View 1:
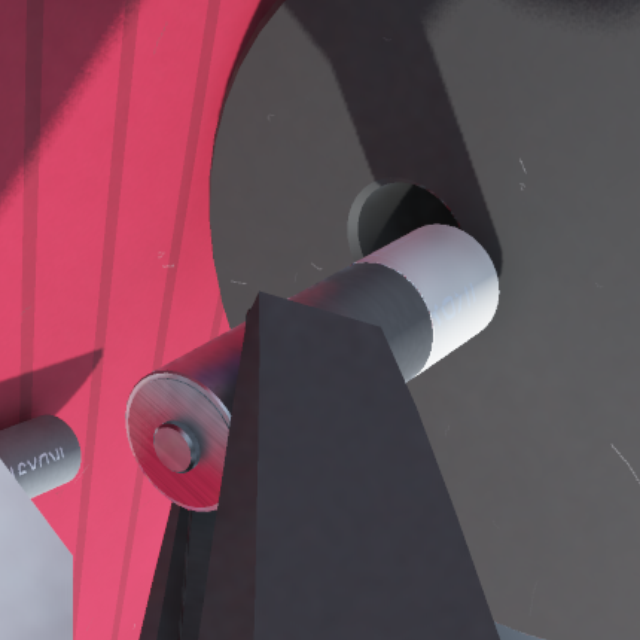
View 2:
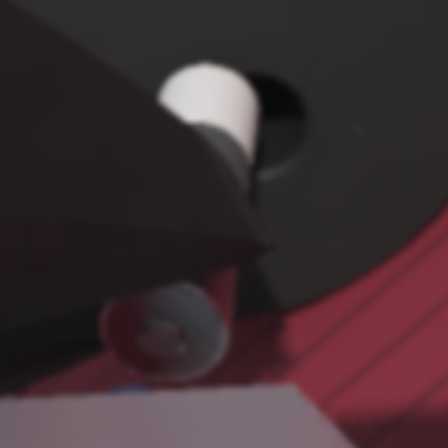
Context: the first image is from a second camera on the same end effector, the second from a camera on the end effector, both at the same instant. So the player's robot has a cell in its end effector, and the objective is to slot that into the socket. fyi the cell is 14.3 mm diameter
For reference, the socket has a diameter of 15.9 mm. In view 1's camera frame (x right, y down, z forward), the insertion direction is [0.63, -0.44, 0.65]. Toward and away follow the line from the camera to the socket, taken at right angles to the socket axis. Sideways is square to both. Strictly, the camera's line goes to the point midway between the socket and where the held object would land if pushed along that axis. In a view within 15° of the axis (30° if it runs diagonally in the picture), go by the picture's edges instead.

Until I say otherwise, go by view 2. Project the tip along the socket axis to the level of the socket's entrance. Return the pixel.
(208, 100)
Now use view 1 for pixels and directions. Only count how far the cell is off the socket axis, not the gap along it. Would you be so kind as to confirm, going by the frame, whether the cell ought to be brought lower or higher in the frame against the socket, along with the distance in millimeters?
Higher, 6.2 mm
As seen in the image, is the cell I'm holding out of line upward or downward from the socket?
downward
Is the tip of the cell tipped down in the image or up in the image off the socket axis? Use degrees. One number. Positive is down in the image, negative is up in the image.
2.2
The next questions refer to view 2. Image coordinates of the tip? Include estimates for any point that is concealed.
(208, 109)
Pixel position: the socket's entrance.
(252, 127)
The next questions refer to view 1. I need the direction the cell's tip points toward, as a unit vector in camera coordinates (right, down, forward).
[0.59, -0.37, 0.72]
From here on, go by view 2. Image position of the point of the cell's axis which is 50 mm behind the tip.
(163, 333)
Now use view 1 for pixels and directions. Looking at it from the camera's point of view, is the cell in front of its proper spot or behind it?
front
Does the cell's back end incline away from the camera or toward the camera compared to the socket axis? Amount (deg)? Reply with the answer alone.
toward, 5.9°
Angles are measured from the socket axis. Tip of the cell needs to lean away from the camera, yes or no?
No
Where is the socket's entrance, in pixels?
(406, 247)
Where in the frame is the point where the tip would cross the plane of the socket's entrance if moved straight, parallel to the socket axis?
(459, 272)
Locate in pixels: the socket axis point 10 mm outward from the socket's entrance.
(359, 277)
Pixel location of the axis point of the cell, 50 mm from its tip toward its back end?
(181, 444)
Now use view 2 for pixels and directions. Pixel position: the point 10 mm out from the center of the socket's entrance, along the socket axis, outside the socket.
(253, 159)
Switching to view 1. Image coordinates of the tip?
(446, 281)
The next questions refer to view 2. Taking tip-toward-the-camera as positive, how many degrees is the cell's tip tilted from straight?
3.8 degrees
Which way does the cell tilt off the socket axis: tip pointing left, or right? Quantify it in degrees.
right, 5.0°
